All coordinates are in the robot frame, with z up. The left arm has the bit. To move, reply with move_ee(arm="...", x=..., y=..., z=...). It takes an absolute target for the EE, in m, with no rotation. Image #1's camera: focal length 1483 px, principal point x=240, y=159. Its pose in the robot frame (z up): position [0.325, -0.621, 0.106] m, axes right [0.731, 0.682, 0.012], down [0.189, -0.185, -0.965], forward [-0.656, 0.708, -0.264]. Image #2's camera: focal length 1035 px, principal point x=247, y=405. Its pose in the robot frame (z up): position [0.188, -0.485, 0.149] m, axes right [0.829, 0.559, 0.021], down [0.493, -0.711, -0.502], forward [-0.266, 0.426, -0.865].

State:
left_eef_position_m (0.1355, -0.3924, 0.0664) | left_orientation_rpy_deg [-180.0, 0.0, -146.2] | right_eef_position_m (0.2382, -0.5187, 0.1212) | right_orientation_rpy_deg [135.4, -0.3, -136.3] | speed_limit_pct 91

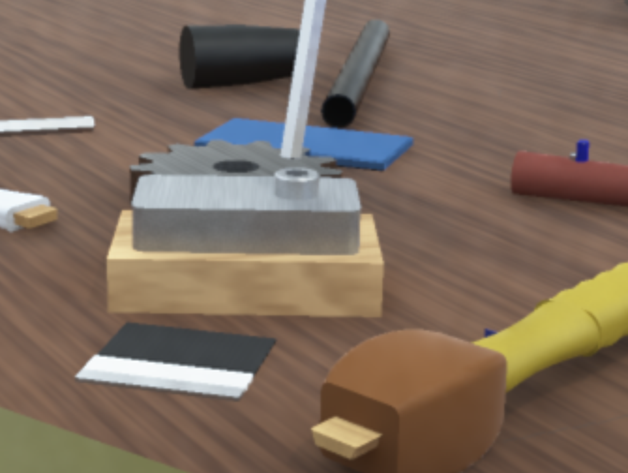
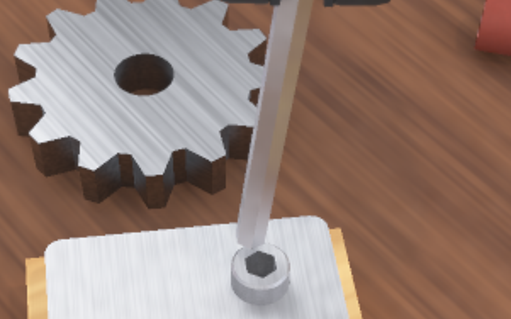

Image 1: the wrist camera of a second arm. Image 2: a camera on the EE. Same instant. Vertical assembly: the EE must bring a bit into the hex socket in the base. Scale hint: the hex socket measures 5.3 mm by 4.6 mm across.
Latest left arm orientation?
[-180.0, 0.0, -146.2]
